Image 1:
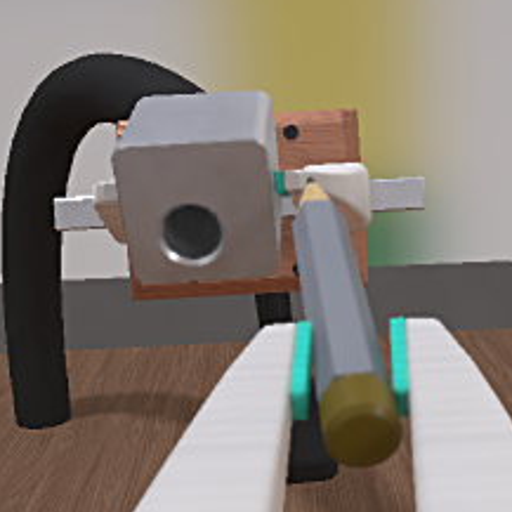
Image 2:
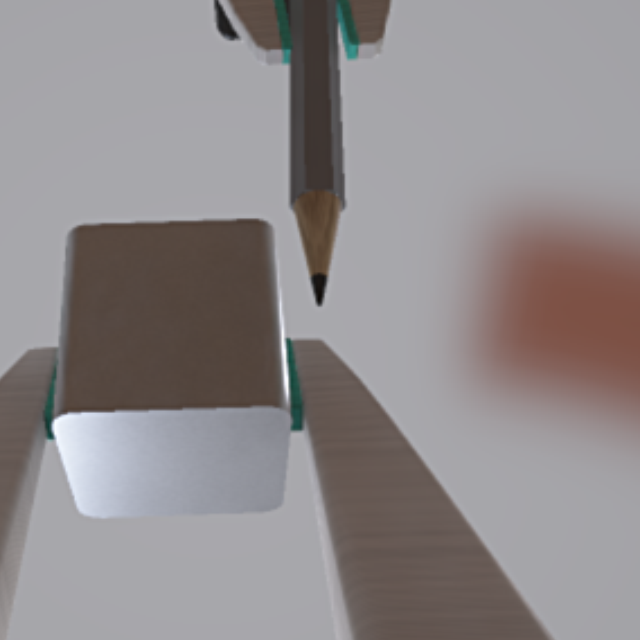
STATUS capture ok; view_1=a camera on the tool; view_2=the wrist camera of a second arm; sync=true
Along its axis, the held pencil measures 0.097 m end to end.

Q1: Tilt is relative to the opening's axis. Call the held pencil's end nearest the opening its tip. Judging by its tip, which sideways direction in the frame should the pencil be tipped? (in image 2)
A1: Right

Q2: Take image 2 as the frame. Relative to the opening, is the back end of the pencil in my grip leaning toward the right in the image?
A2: Yes

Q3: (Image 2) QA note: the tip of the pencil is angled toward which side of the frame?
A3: Left

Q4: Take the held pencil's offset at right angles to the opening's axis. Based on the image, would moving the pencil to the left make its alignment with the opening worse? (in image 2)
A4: No

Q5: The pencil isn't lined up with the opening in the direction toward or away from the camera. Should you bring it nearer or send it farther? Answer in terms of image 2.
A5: Nearer
